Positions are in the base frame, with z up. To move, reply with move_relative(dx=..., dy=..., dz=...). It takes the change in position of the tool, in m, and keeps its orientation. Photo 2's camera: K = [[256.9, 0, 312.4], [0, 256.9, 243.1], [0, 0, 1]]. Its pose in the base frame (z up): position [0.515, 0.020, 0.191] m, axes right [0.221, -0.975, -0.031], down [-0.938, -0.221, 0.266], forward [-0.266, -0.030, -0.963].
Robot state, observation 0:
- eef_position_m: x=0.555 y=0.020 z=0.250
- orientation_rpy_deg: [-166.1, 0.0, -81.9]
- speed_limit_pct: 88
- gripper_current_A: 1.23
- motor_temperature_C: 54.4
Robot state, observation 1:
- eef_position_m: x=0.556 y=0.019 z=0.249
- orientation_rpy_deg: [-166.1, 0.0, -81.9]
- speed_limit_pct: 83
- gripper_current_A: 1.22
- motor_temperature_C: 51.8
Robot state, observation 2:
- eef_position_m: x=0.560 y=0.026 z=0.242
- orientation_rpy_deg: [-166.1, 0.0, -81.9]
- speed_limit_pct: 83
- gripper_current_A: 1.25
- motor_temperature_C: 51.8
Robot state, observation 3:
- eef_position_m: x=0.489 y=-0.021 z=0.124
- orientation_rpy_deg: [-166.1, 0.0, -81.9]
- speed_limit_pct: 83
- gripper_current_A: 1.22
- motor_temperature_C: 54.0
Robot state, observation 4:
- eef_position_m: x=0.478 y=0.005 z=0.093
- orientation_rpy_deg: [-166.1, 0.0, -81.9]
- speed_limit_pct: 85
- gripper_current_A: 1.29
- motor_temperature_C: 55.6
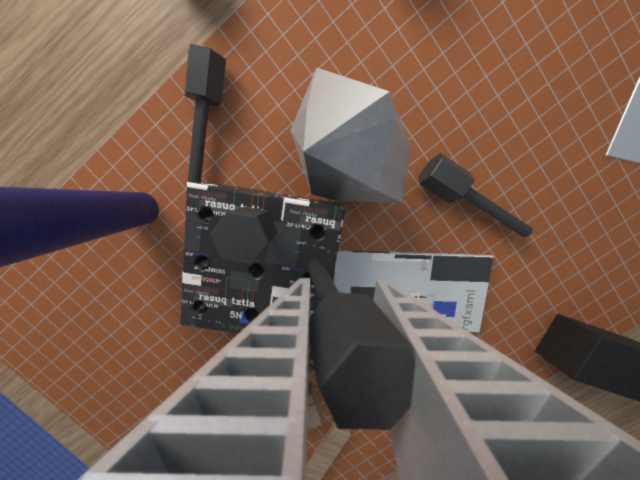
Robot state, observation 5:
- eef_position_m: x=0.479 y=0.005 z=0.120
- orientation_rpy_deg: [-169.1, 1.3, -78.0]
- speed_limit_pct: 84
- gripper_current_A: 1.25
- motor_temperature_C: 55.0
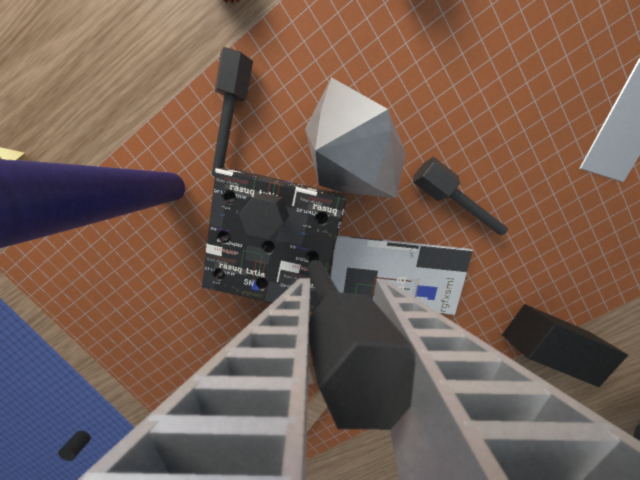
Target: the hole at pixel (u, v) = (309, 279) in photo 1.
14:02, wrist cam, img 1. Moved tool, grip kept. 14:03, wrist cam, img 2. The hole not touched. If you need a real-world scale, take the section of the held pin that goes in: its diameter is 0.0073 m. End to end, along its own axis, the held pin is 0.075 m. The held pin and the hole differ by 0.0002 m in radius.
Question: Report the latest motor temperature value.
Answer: 55.0 C
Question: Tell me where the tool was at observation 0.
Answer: x=0.555 y=0.020 z=0.250
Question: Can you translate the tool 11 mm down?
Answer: move_relative(dx=0.000, dy=0.000, dz=-0.011)
